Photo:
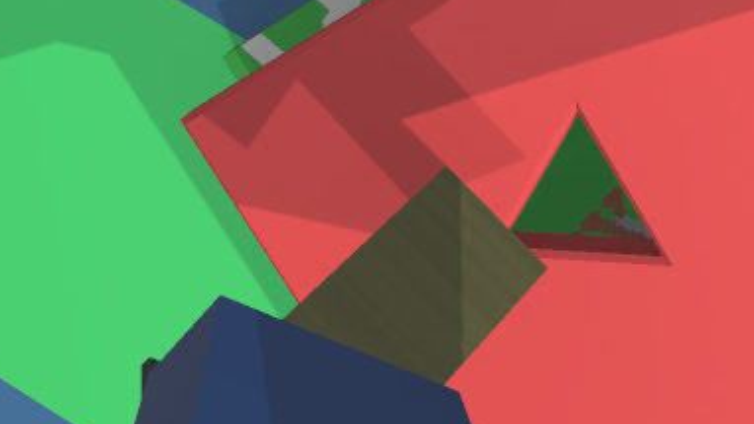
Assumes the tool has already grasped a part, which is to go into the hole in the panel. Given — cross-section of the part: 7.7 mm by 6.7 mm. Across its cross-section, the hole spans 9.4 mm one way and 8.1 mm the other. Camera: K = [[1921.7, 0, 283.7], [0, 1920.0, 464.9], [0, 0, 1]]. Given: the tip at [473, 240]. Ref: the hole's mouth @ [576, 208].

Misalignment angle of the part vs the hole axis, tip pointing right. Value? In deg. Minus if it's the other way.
+8
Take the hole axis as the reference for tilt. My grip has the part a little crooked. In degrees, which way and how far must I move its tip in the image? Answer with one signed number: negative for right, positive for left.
8°
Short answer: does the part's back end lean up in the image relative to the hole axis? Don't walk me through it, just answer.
No
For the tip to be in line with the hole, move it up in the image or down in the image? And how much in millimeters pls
Up, 1 mm
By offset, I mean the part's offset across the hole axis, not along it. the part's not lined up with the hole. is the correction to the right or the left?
to the right
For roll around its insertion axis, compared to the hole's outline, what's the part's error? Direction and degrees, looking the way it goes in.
Counterclockwise 16°
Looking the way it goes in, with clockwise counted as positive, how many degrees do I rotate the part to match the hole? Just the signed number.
+16
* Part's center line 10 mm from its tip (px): [389, 325]
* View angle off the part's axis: 37°
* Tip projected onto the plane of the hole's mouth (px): [497, 208]
